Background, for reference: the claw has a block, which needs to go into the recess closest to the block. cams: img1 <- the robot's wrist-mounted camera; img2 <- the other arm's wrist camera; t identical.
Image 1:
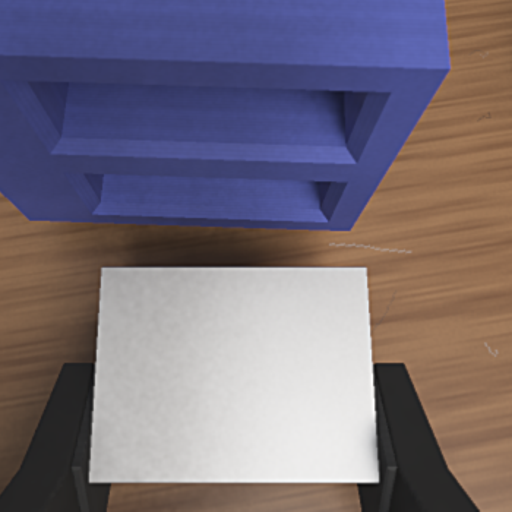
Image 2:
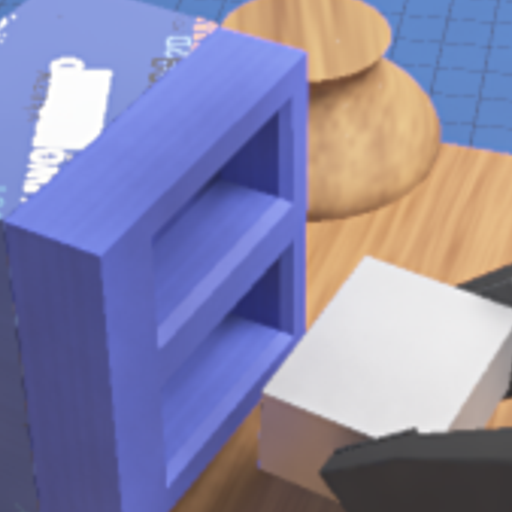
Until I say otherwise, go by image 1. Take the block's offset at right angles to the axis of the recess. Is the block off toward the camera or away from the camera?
toward the camera

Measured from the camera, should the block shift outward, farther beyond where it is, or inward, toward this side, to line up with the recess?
Outward

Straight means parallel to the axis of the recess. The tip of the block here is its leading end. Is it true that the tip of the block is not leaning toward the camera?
No

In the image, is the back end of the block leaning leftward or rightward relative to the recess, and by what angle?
Rightward, 2.1°

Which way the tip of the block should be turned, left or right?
It should be turned to the right.

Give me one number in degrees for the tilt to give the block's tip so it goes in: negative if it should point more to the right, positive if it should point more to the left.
-2.1°

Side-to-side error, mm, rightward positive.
5 mm

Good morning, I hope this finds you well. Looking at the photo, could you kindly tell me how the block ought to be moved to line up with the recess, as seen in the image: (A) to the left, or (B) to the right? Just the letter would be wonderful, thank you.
A

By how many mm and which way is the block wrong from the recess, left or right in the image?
5 mm right
